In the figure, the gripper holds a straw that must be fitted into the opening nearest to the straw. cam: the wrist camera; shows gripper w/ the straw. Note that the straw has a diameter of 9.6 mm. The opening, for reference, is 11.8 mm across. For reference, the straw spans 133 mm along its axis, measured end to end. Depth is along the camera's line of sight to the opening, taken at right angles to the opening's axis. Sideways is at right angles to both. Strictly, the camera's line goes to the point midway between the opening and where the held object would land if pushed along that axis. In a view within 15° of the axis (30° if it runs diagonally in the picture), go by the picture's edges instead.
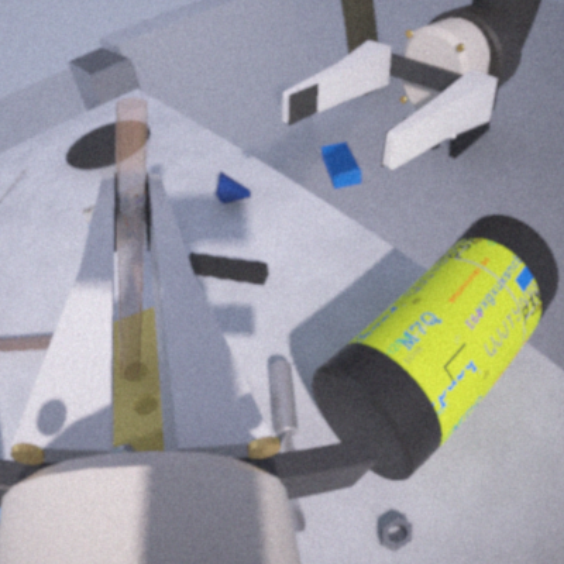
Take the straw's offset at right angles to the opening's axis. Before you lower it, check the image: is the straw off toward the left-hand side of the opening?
Yes
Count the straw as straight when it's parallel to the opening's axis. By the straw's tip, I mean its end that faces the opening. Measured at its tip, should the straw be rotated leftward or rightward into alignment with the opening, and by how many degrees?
Rightward, 17°
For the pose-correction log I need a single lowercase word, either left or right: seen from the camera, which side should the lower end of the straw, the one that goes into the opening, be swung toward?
right
